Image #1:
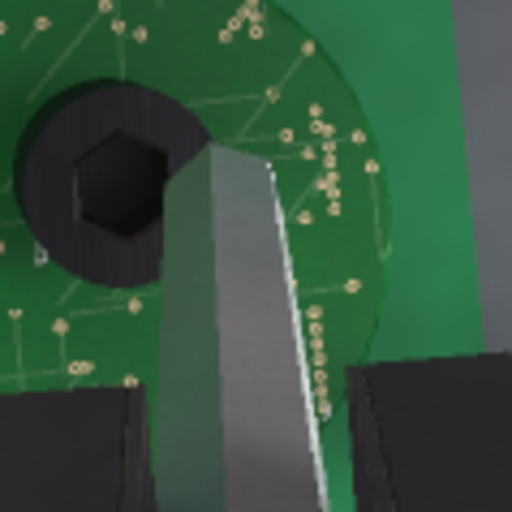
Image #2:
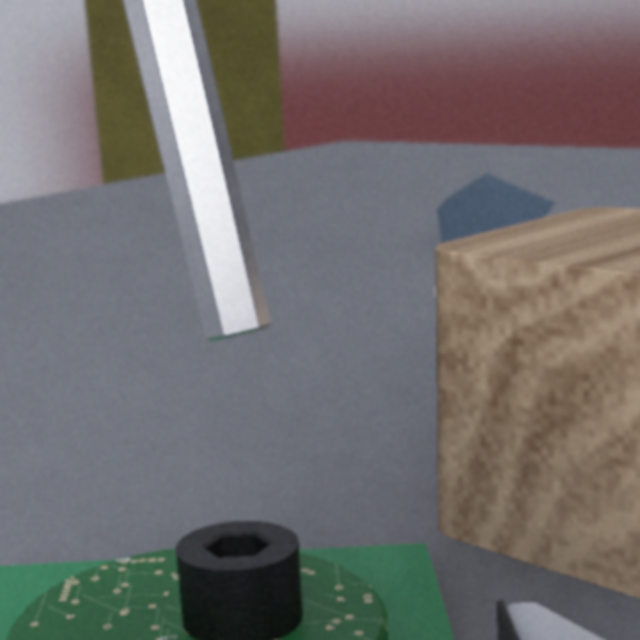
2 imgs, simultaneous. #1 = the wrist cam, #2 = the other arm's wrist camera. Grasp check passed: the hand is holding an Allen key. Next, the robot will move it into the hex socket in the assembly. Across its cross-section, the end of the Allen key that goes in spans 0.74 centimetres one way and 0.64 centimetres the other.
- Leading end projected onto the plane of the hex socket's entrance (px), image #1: [155, 155]
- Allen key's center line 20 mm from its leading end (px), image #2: [195, 150]
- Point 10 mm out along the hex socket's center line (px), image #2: [231, 465]
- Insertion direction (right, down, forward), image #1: [-0.21, 0.03, 0.98]
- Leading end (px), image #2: [239, 334]
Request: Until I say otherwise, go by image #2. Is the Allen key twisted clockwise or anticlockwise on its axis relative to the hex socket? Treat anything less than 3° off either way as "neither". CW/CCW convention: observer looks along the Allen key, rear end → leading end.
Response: Anticlockwise
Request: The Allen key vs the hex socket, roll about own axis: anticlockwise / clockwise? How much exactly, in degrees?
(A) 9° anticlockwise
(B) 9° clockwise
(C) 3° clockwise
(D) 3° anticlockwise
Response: A
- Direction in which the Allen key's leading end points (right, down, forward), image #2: [0.23, 0.96, 0.17]
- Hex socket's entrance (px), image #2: [237, 544]
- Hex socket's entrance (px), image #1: [124, 187]
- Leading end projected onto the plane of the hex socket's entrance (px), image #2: [254, 551]
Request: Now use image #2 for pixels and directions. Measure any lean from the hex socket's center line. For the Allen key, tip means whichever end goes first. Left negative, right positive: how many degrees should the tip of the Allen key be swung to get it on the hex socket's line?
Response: -9°
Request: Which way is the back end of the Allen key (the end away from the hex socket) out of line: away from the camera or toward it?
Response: Away from the camera
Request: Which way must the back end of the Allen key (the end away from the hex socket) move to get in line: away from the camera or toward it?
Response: Toward it
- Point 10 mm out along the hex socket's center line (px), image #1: [145, 204]
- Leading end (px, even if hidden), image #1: [223, 198]
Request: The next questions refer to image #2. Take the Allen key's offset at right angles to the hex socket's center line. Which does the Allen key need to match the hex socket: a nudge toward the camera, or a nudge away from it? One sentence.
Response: It needs a nudge away from the camera.
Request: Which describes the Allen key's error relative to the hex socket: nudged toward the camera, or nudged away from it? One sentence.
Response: It's nudged toward the camera.
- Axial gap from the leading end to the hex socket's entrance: 26 mm
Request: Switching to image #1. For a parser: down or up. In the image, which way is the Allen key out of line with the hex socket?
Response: up
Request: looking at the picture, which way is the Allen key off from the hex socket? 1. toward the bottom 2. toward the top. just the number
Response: 2
